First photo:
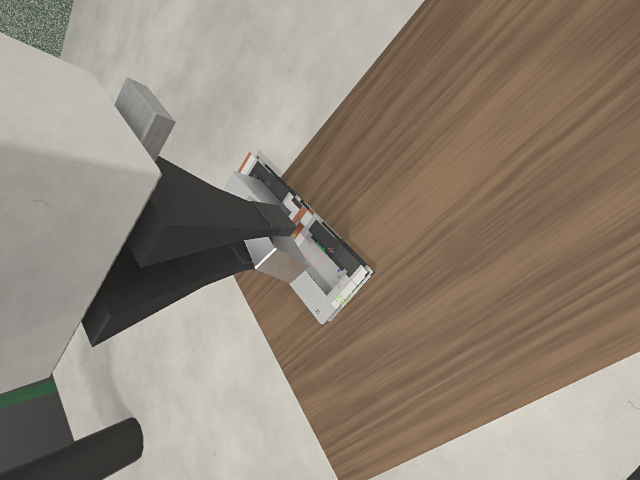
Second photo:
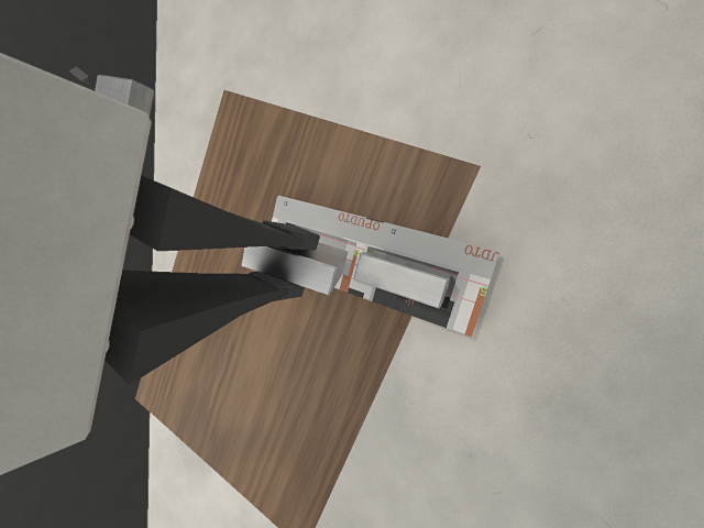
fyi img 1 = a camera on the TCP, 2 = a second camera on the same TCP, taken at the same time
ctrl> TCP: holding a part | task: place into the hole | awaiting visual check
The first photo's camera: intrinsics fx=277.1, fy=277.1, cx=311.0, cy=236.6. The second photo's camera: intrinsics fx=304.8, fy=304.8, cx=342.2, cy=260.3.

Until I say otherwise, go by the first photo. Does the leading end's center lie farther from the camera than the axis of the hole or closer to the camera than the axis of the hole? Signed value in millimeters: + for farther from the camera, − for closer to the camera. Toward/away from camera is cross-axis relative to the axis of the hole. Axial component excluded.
4.8

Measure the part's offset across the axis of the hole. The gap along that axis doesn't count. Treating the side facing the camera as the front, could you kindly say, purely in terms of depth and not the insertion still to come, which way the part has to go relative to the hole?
Toward the front

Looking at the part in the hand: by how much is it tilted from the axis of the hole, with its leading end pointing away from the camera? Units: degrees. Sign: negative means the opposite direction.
-3

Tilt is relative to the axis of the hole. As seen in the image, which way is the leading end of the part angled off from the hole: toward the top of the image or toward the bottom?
bottom

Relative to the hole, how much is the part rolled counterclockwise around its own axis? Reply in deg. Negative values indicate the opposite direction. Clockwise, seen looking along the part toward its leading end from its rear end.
-4

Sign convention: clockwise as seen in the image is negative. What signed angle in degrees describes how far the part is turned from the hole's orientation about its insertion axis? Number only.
-4
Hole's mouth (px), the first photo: (310, 255)
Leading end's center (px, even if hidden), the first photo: (285, 247)
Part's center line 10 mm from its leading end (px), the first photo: (275, 242)
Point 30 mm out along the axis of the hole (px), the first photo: (284, 254)
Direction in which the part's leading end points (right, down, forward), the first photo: [0.55, 0.37, 0.75]
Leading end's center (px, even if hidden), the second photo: (306, 251)
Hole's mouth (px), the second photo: (315, 248)
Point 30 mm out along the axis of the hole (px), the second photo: (291, 247)
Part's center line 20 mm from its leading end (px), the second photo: (294, 260)
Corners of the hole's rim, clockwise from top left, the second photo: (285, 221), (356, 242), (347, 276), (277, 252)
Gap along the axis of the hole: 23.4 mm
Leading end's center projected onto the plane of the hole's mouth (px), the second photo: (323, 251)
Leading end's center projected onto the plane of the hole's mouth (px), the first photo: (305, 249)
